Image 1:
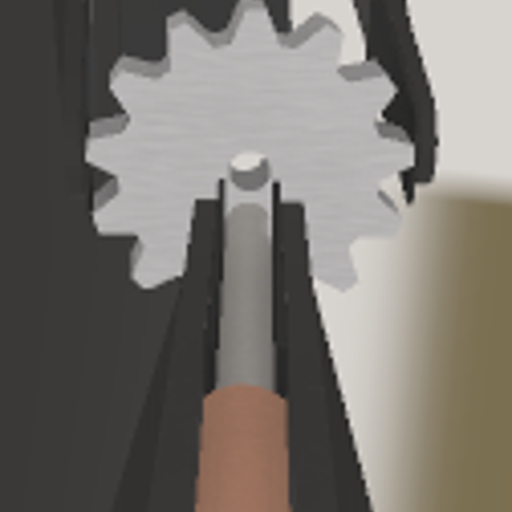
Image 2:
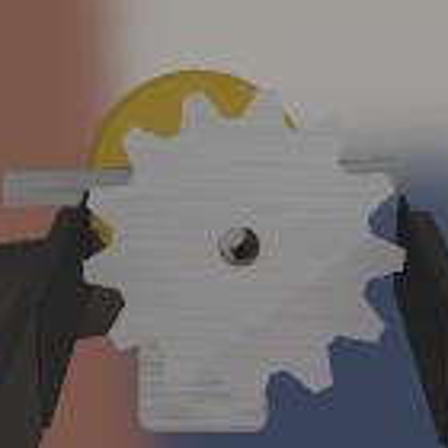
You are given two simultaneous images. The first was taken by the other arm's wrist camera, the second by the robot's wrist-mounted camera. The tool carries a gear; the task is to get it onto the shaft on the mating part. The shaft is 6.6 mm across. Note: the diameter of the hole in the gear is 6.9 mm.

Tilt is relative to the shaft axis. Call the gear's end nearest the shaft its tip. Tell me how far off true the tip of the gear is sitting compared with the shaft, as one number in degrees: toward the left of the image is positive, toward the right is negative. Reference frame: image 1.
-5°
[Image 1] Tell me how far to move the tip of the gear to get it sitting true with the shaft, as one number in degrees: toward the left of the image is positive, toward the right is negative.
5°
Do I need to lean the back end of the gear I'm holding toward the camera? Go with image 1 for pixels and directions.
Yes.
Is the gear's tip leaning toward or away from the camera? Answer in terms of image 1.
It's leaning toward the camera.
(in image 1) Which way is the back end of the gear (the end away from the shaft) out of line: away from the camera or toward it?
Away from the camera
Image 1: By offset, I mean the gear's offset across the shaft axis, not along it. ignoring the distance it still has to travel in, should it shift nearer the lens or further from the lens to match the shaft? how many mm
nearer the lens, 1.4 mm
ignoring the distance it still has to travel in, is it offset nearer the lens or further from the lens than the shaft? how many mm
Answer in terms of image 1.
further from the lens, 1.4 mm
